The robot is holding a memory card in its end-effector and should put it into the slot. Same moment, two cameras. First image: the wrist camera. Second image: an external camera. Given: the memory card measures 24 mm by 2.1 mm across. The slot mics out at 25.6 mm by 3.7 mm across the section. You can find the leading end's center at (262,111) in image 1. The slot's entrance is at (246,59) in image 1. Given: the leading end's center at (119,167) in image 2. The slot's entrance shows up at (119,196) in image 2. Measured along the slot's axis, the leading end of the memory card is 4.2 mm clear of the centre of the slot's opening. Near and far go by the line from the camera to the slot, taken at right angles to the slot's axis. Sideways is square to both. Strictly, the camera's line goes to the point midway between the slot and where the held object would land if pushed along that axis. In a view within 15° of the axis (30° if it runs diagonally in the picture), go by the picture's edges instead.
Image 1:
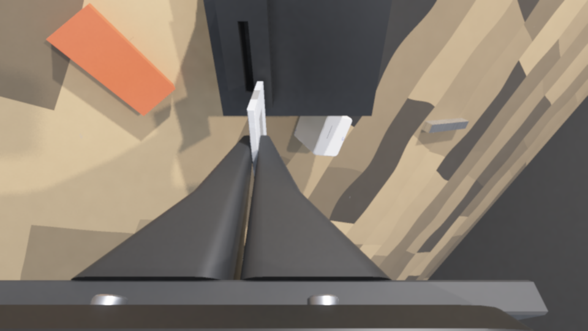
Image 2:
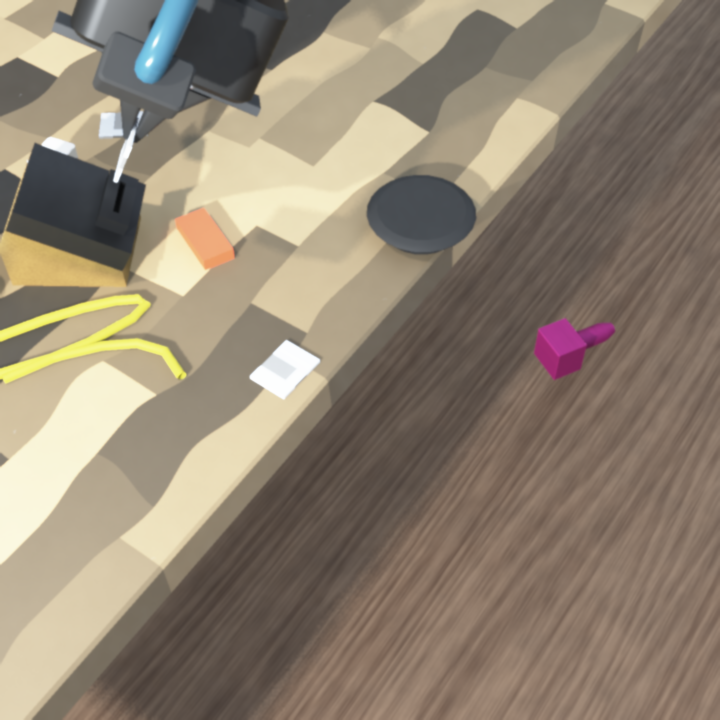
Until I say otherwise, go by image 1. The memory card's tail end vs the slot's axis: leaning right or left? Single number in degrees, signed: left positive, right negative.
0

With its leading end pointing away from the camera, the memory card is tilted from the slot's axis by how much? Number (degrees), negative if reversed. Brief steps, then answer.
Leading end at (262,111)
30 mm back along its center line: (255,145)
If it were straight, that would be at (252,152)
The difference has a component of 7.2 px closer to the camera
At about 2.73 px/mm, that's 7.2 / 2.73 = 2.6 mm
Its tail end leans asin(2.6 / 30) = 5° that way, so its leading end points farther from the camera
=> 5

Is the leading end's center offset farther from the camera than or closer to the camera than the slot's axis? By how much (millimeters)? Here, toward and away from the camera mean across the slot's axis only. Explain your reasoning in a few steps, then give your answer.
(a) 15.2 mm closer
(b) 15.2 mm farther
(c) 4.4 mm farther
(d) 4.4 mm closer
Image 1: leading end at (262,111), slot at (246,59)
Image 2: leading end at (119,167), slot at (119,196)
Let g be the gap along the axis, d the offset away from image 1's camera, and s the offset to the right in image 1
s ≈ 12.4 mm
In image 1 it looks 13.2 mm out along the axis: 0.29 g + 0.94 d - 0.19 s = 13.2
In image 2 it looks 15.7 mm out along the axis: 0.71 g + 0.67 d + 0.2 s = 15.7
Solving: g = 4.2 mm, d = 15.2 mm
=> b

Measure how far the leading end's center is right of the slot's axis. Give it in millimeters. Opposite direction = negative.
12.4

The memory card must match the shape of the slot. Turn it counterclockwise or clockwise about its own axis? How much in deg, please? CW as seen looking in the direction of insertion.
0°

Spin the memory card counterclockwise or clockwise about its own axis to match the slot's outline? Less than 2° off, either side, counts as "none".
none
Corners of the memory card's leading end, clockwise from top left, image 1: (257,81), (263,81), (266,138), (261,138)
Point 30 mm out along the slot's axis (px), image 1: (230,87)
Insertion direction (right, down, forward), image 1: [0.00, -0.58, 0.82]
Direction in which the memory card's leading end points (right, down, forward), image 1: [-0.04, -0.51, 0.86]
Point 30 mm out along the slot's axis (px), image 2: (135,162)
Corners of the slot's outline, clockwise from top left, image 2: (120,180), (126,183), (119,213), (112,211)
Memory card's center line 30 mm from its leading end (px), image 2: (132,134)
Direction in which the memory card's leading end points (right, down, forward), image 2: [-0.43, 0.49, 0.76]
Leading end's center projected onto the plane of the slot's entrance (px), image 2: (116,171)
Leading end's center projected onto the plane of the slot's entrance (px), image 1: (263,107)
